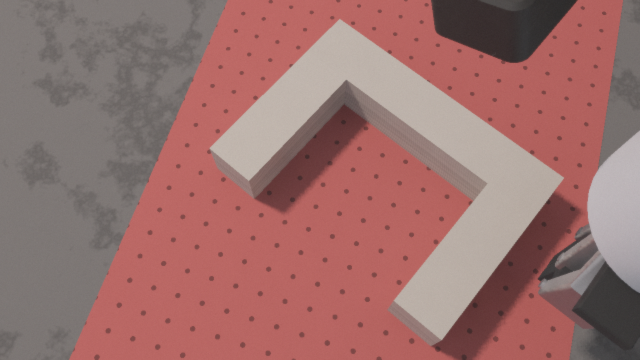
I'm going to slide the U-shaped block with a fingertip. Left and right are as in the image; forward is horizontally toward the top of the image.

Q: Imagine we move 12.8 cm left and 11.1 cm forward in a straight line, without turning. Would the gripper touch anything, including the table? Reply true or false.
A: true
